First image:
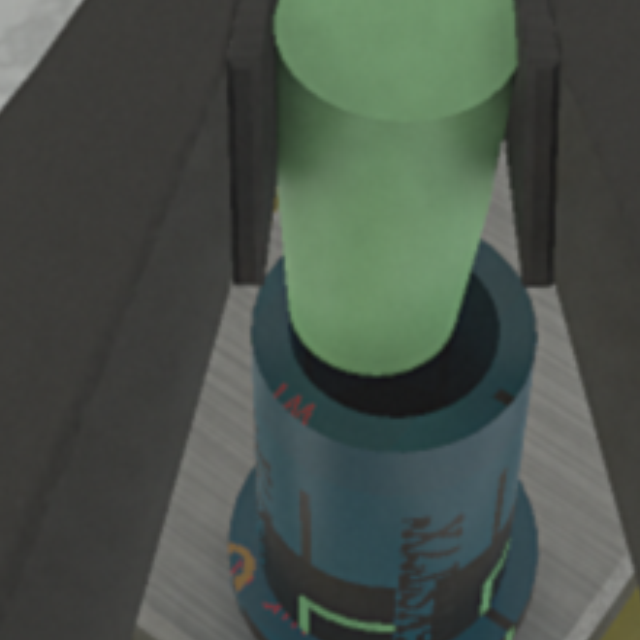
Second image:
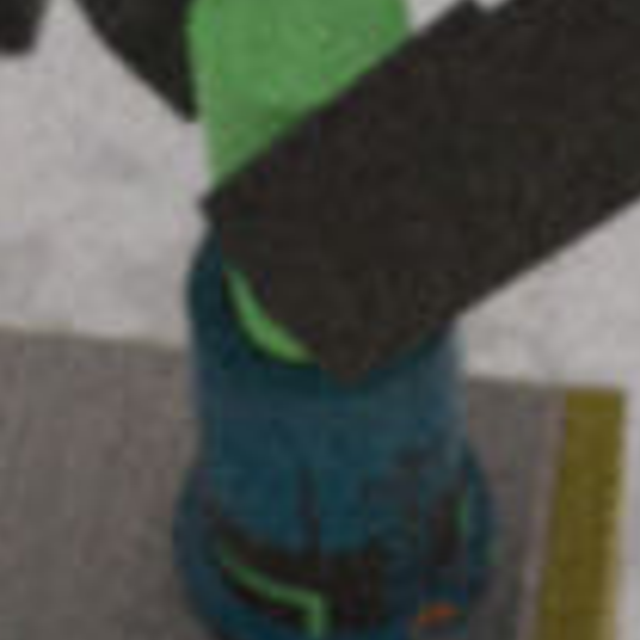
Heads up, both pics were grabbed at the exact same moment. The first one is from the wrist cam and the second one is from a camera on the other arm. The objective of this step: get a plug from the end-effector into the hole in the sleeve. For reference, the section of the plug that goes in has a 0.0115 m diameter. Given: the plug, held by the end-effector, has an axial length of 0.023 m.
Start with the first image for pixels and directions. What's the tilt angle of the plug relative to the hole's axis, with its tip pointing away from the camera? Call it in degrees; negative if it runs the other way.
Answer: 0

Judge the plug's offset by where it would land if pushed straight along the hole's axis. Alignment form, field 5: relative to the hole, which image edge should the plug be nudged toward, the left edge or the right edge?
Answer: Right edge

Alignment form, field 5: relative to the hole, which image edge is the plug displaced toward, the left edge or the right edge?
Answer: Left edge

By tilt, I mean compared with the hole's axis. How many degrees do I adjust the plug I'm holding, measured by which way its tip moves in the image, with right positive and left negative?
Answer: 2°

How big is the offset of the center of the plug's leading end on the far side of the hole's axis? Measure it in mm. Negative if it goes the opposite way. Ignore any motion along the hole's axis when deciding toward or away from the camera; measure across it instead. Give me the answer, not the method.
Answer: +0.8

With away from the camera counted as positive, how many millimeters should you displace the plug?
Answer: -0.8 mm
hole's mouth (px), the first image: (394, 326)
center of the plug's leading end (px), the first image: (373, 303)
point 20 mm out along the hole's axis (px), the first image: (405, 97)
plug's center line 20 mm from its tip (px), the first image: (395, 70)
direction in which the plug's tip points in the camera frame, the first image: [-0.06, 0.71, 0.70]
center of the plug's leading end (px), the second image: (319, 294)
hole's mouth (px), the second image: (323, 284)
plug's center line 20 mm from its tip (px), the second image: (302, 62)
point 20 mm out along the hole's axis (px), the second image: (313, 61)
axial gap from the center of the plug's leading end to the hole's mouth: 1.0 mm
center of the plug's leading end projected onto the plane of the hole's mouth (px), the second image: (320, 305)
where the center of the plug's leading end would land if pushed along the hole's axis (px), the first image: (372, 313)
